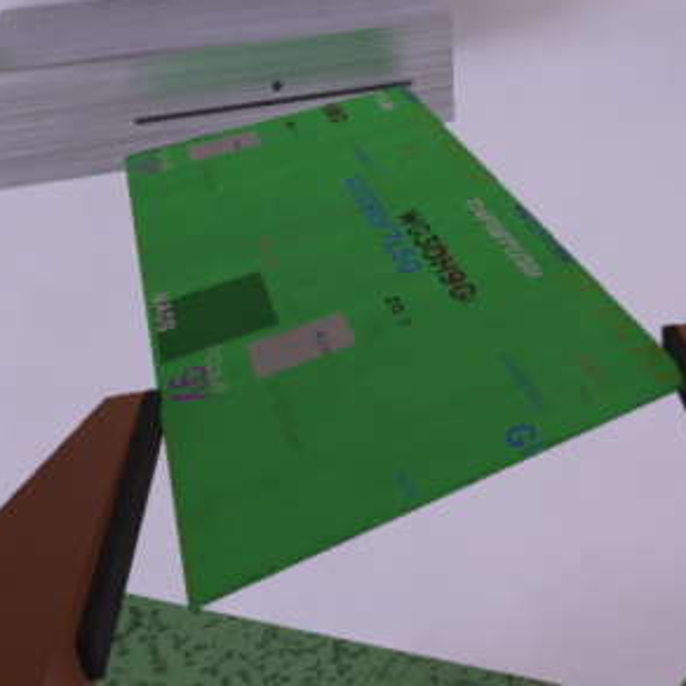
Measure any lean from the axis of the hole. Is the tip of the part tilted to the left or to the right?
The tip is tilted to the left.
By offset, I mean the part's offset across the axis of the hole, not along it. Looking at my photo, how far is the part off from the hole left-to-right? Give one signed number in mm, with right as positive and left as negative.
-2 mm
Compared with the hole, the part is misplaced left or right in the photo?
Left
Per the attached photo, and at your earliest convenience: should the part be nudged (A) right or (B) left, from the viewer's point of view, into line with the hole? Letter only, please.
A
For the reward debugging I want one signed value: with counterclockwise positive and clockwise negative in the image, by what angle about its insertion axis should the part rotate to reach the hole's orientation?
-2°
